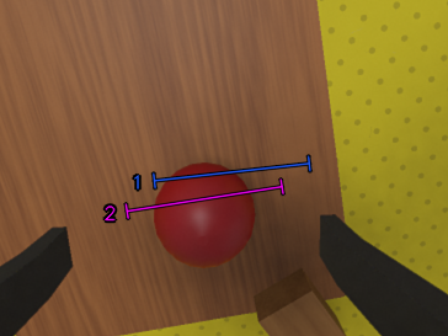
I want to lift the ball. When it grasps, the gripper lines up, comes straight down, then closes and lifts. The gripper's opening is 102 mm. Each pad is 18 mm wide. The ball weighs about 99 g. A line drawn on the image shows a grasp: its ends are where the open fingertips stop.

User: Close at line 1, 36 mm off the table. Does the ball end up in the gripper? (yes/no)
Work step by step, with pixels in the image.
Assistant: Open fingertips: (154, 180) and (309, 163)
Way in: clear.
The fingers overlap it by 27 mm from their tips.
They only catch its edge, so the first finger pushes it aside.
Answer: no
